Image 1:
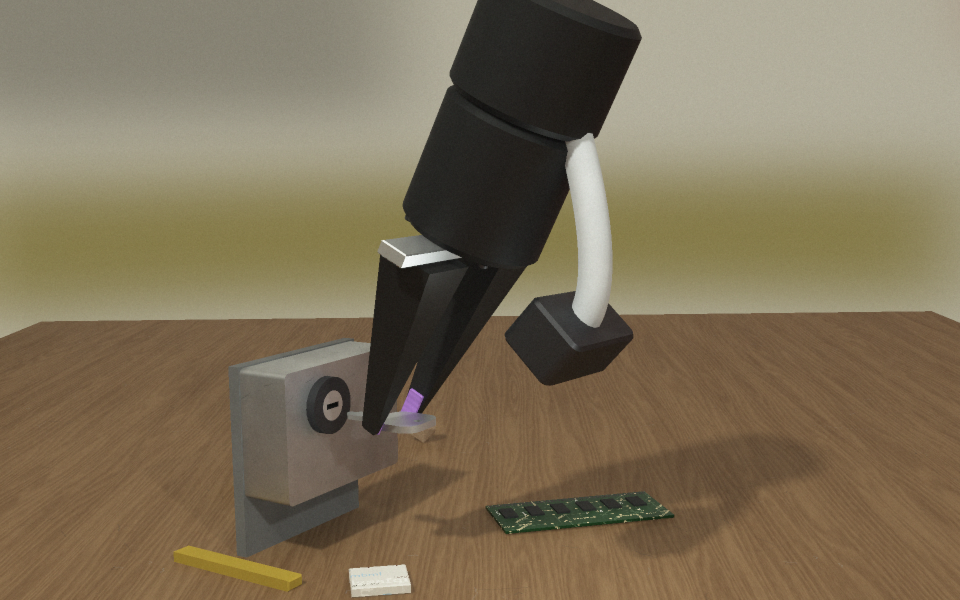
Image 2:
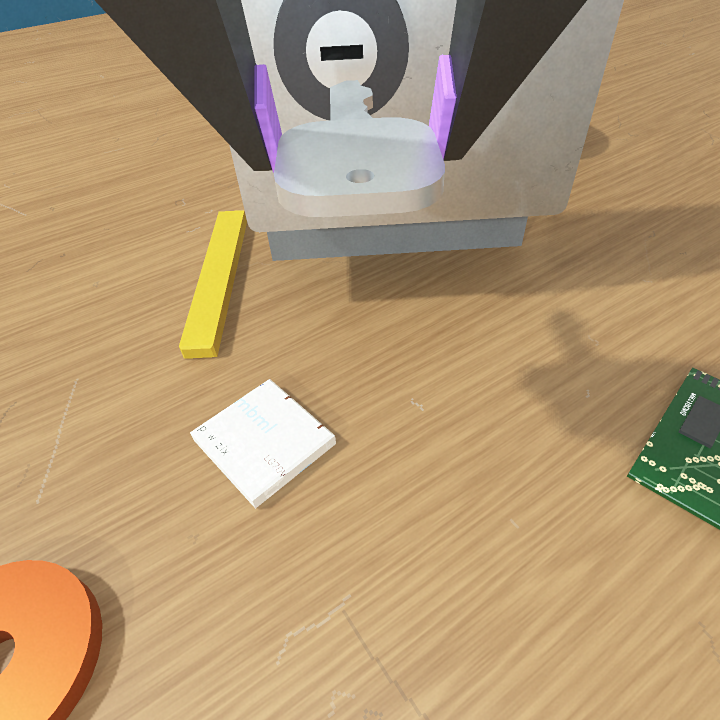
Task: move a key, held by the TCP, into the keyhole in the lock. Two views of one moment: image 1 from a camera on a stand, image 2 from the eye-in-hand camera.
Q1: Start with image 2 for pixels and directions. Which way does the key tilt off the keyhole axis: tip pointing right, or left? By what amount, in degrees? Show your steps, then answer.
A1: Tip at [351, 86]
30 mm back along its center line: [357, 156]
If it were straight, that would be at [357, 156]
The difference has a component of 0.0 px left
At about 6.44 px/mm, that's 0.0 / 6.44 = 0.0 mm
Its back end leans asin(0.0 / 30) = 0° that way
Answer: 0°
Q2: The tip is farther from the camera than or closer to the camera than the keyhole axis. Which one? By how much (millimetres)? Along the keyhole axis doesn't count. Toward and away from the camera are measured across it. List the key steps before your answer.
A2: Image 2: tip at [351, 86], keyhole at [341, 52]
Image 1: tip at [348, 414], keyhole at [332, 405]
Let g be the gap along the axis, d the offset away from image 2's camera, and s the offset to the right in image 2
s ≈ 1.4 mm
In image 2 it looks 5.7 mm out along the axis: 0.27 g + 0.96 d - 0.02 s = 5.7
In image 1 it looks 8.0 mm out along the axis: 0.78 g + 0.19 d + 0.59 s = 8.0
Solving: g = 8.3 mm, d = 3.6 mm
Answer: farther, 3.6 mm
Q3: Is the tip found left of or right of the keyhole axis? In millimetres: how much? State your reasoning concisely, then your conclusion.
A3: Tip at [351, 86], keyhole at [341, 52]
Gap along the axis ≈ 8.3 mm
Pushed straight in, it lands at [350, 72]
Its miss has a component of 7.0 px right
Scale that way ≈ 4.92 px/mm
Offset = 7.0 / 4.92 = 1.4 mm
Answer: right, 1.4 mm
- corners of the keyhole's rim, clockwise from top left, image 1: [326, 404], [338, 401], [338, 406], [327, 410]
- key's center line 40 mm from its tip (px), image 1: [419, 424]
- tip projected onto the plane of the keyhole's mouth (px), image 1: [335, 412]
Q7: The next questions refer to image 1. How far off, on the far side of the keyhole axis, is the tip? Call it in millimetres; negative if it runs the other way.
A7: 2.5
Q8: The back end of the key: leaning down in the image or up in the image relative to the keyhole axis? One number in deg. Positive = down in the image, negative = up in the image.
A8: 0
